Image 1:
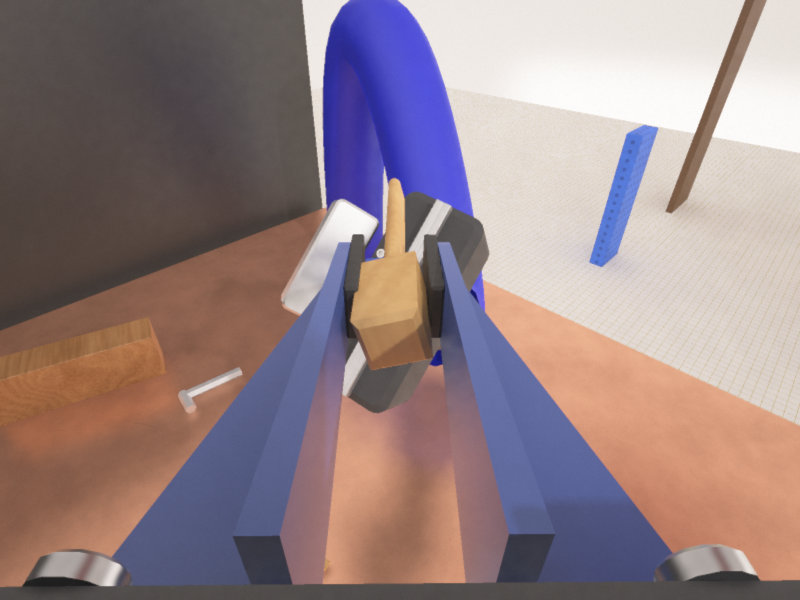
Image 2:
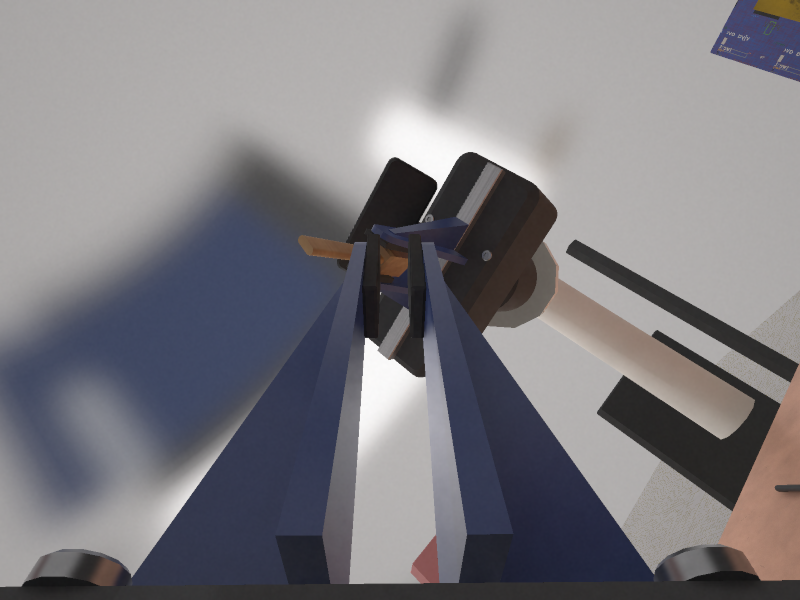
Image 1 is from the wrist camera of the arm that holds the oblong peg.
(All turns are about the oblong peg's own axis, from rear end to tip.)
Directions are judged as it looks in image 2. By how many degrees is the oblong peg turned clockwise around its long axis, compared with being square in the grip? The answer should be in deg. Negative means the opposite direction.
15
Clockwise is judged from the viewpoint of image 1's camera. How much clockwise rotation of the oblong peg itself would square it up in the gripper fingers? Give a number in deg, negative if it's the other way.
15
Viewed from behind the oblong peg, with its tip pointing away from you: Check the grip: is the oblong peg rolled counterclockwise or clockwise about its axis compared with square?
counterclockwise
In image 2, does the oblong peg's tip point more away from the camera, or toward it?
toward
